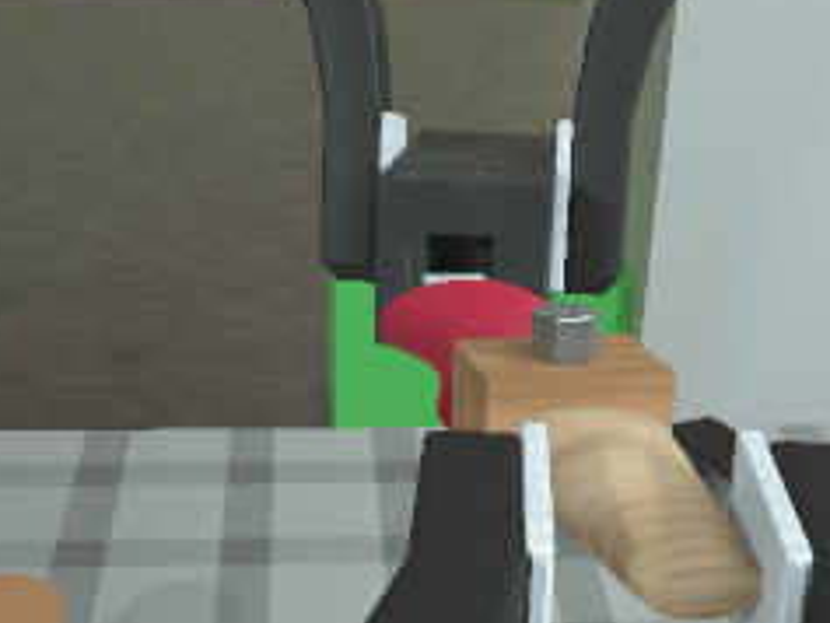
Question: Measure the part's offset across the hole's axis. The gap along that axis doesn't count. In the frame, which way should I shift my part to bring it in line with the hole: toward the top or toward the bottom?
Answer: top

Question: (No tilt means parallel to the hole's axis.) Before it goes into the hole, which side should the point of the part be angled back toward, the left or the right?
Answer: It should be angled back toward the right.

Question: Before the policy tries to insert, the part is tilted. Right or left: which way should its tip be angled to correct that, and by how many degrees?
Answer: Right, 20 degrees

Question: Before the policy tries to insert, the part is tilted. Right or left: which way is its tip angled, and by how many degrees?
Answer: Left, 20 degrees
